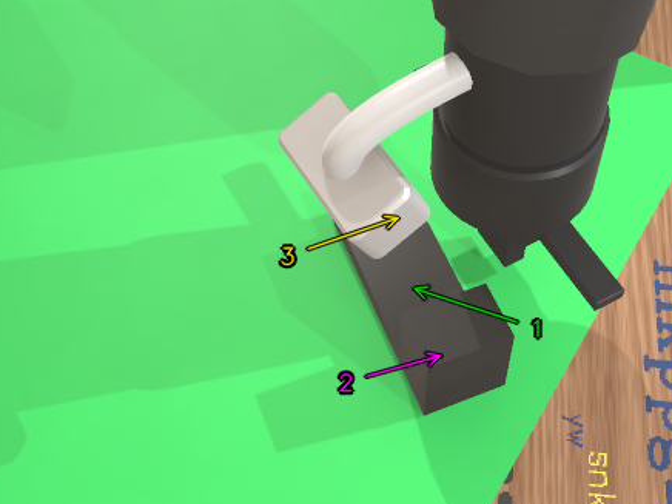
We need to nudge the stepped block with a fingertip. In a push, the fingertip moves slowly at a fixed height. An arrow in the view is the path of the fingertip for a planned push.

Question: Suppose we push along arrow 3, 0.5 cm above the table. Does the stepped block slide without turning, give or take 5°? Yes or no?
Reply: No
